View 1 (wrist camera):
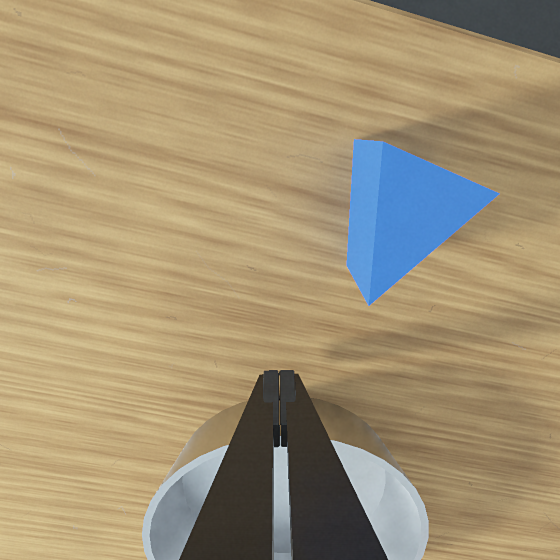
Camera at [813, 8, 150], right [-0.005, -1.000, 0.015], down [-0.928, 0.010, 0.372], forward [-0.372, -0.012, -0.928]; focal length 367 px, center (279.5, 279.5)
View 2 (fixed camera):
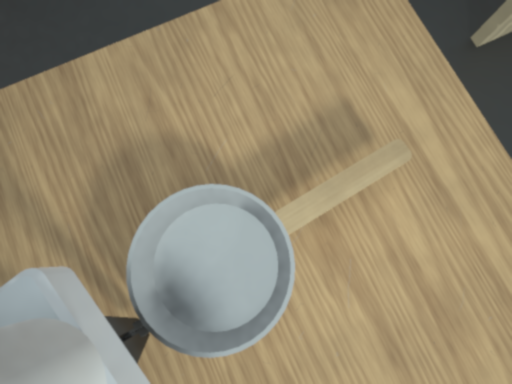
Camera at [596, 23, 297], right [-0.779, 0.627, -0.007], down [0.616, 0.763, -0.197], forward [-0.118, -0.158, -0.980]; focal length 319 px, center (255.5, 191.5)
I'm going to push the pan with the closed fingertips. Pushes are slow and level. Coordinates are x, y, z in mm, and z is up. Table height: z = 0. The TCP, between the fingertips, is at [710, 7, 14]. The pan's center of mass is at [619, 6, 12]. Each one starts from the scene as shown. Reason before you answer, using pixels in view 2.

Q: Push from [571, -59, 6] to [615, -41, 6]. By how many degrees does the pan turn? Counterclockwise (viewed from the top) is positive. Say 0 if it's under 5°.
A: Center of mass: [226, 258]
Path: [224, 169] to [198, 214]
Looking along the push, its line passes 43 mm right of the center of mass.
Pushing on the right turns it counterclockwise.
Answer: 21

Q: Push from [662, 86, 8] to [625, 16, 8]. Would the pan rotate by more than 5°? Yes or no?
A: Center of mass: [226, 258]
Path: [244, 367] to [228, 271]
Looking along the push, its line passes 1 mm left of the center of mass.
That leaves almost no lever to turn it.
Answer: No

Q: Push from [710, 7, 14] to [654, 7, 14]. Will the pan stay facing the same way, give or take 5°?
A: Center of mass: [226, 258]
Path: [140, 329] to [194, 284]
The line of the push goes through the center of mass.
That leaves almost no lever to turn it.
Answer: Yes.

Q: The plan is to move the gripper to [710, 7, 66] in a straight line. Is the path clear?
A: Path of the gripper's tip: [140, 329] to [112, 346]
Height above the table: 14 mm to 66 mm
Nothing is in the way.
Answer: Yes.

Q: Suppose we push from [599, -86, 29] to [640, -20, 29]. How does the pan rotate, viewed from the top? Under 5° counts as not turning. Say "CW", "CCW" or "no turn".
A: Center of mass: [226, 258]
Path: [177, 160] to [184, 249]
Looking along the push, its line passes 31 mm right of the center of mass.
Pushing on the right turns it counterclockwise.
Answer: CCW

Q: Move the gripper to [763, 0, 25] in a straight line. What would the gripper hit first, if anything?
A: Path of the gripper's tip: [140, 329] to [75, 368]
Height above the table: 14 mm to 25 mm
Nothing is in the way.
Answer: Nothing
